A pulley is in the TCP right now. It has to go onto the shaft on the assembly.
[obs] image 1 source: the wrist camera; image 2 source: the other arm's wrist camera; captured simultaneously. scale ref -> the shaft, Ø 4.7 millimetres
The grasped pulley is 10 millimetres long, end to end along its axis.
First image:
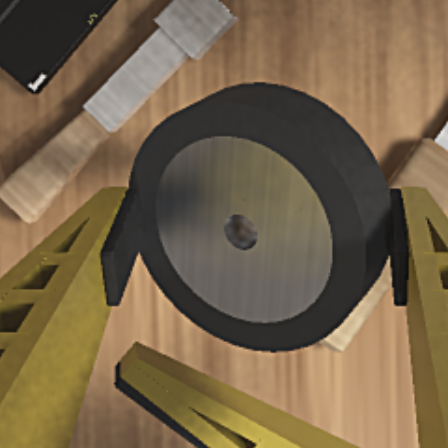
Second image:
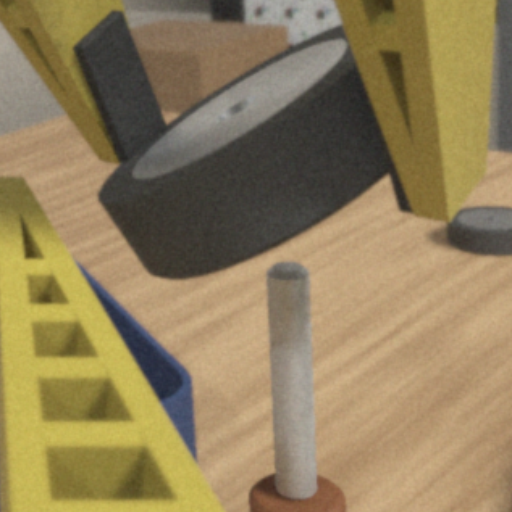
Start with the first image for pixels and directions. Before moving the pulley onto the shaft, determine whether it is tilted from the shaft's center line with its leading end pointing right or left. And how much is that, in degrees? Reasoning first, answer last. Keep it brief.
Leading end at (277, 203)
10 mm back along its center line: (242, 231)
If it were straight, that would be at (272, 211)
The difference has a component of 31.0 px left
At about 7.66 px/mm, that's 31.0 / 7.66 = 4.0 mm
Its back end leans asin(4.0 / 10) = 24° that way, so its leading end points right
Answer: right, 24°
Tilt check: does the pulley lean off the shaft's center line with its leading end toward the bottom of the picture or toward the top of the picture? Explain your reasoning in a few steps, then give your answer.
Leading end at (277, 203)
10 mm back along its center line: (242, 231)
If it were straight, that would be at (272, 211)
The difference has a component of 21.1 px toward the bottom of the picture
At about 7.62 px/mm, that's 21.1 / 7.62 = 2.8 mm
Its back end leans asin(2.8 / 10) = 16° that way, so its leading end points toward the top of the picture
Answer: up
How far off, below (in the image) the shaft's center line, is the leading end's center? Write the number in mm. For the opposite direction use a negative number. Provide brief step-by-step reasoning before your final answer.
Leading end at (277, 203), shaft at (275, 192)
Gap along the axis ≈ 9.6 mm
Pushed straight on, it lands at (281, 196)
Its miss has a component of 4.3 px toward the bottom of the picture
Scale that way ≈ 6.59 px/mm
Offset = 4.3 / 6.59 = 0.7 mm
Answer: 0.7
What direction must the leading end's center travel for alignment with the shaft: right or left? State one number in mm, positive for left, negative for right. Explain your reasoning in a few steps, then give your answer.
Leading end at (277, 203), shaft at (275, 192)
Gap along the axis ≈ 9.6 mm
Pushed straight on, it lands at (281, 196)
Its miss has a component of 6.0 px right
Scale that way ≈ 6.62 px/mm
Offset = 6.0 / 6.62 = 0.9 mm
Answer: 0.9
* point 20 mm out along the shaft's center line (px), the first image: (264, 206)
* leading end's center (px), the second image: (287, 187)
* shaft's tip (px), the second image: (287, 266)
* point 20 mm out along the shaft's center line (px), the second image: (280, 92)
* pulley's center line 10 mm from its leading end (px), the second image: (237, 111)
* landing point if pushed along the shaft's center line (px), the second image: (291, 269)
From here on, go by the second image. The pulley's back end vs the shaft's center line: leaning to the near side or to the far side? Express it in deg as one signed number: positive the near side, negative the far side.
0
